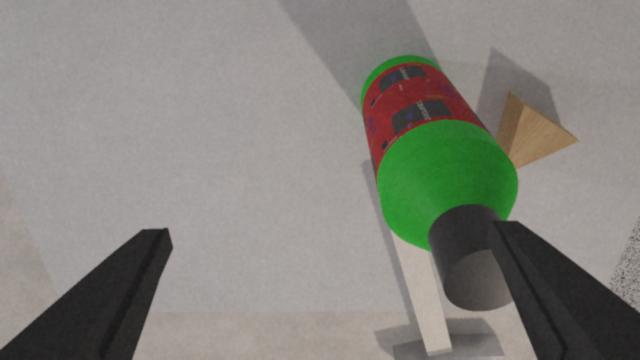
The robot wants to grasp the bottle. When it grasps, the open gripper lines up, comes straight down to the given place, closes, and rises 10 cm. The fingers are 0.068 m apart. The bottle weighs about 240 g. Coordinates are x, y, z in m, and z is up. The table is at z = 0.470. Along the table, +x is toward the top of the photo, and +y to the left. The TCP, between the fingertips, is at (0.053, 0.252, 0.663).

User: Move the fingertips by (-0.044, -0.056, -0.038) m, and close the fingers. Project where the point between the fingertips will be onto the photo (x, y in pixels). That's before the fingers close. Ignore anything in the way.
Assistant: (489, 265)

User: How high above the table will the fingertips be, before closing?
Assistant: 0.155 m

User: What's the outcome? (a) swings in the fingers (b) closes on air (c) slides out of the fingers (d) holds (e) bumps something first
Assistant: d
